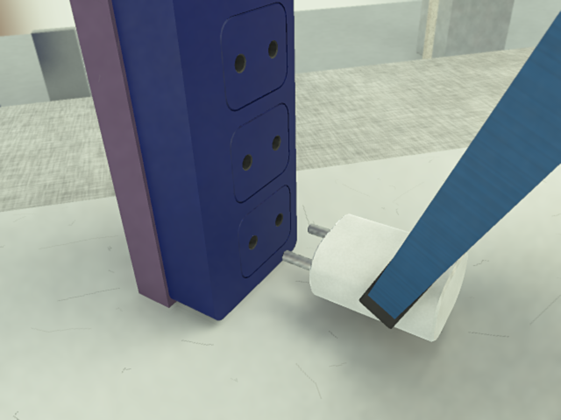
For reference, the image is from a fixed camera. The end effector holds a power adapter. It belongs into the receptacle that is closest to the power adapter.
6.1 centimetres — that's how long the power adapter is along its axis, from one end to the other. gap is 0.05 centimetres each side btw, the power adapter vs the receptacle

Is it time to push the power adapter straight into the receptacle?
Not yet. Twist the power adapter 5° clockwise, as seen from its tail end. Then slide it straight in.

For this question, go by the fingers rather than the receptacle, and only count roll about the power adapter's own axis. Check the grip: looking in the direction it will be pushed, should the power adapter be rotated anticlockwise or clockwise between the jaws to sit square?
It should be rotated clockwise between the jaws.

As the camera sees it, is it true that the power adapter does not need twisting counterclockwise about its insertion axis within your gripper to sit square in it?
Yes
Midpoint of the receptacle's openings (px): [266, 230]
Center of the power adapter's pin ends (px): [297, 241]
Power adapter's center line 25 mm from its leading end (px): [354, 261]
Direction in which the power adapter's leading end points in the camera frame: [-0.84, -0.27, 0.48]
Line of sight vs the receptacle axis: 61°

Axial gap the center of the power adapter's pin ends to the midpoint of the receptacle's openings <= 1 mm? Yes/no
No
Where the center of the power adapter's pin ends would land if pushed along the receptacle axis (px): [266, 230]
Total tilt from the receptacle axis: 0°
